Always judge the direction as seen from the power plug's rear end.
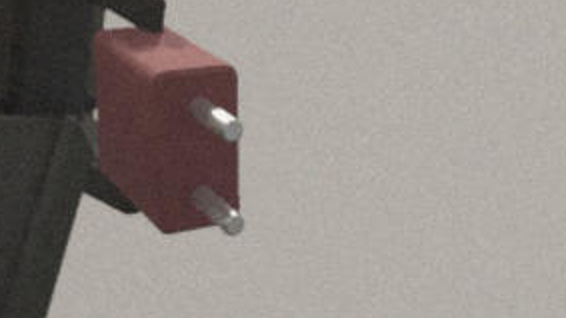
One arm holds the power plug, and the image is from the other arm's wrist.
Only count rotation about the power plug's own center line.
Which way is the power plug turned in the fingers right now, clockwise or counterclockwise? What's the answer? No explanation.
Clockwise
